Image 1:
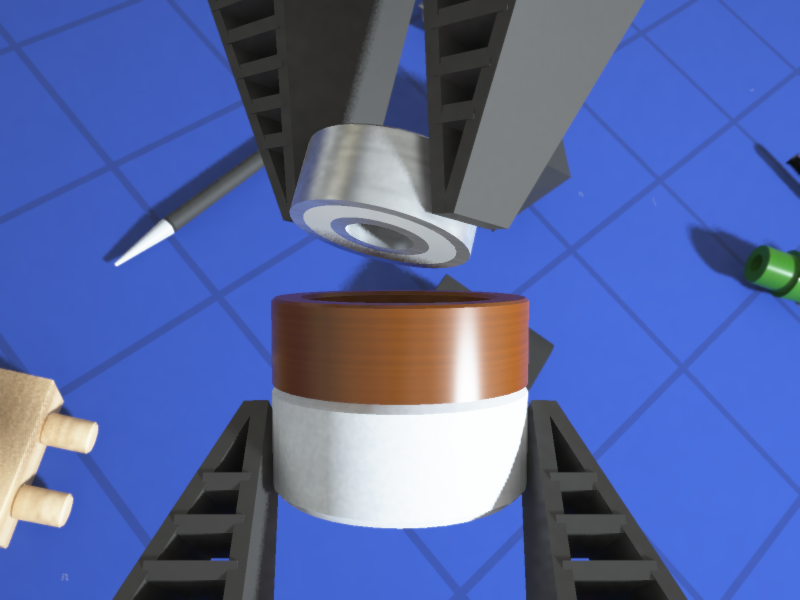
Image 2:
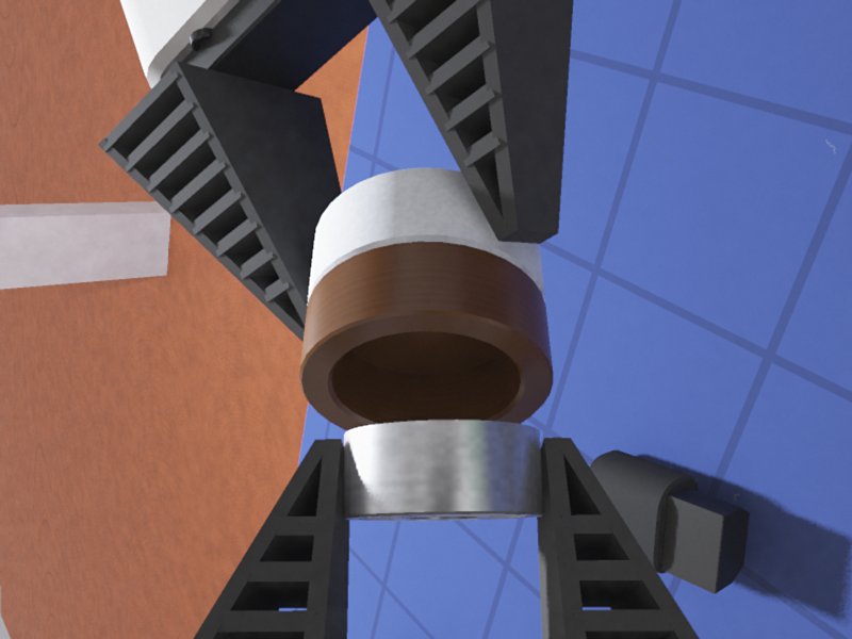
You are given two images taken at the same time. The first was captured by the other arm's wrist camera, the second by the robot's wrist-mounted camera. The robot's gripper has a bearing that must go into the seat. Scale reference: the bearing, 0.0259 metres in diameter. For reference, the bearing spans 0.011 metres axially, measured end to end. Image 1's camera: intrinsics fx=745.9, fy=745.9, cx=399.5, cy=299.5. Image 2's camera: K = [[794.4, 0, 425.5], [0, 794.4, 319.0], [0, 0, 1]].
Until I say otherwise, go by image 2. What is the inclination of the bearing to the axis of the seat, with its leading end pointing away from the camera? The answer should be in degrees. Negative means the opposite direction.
-20.8
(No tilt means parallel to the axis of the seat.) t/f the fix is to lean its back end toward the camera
true
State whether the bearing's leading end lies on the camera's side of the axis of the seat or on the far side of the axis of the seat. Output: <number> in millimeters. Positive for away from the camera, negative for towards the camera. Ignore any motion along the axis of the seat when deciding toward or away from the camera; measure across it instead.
-2
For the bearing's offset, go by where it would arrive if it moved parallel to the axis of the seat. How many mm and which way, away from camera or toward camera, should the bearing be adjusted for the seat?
2 mm away from the camera.
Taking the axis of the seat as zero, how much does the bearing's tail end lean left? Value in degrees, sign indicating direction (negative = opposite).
-0.8
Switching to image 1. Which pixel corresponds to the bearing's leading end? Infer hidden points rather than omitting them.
[379, 237]
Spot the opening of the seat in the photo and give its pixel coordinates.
[399, 296]
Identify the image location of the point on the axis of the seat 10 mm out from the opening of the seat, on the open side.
[399, 224]
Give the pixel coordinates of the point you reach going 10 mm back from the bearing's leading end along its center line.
[396, 171]
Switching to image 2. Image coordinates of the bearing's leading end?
[441, 434]
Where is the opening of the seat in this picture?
[426, 388]
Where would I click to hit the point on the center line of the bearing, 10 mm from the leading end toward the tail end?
[443, 511]
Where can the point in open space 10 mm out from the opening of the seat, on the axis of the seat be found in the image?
[426, 452]
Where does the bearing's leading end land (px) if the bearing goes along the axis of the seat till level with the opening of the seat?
[441, 381]
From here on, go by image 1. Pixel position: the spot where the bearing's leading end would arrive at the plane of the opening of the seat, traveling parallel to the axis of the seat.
[379, 296]
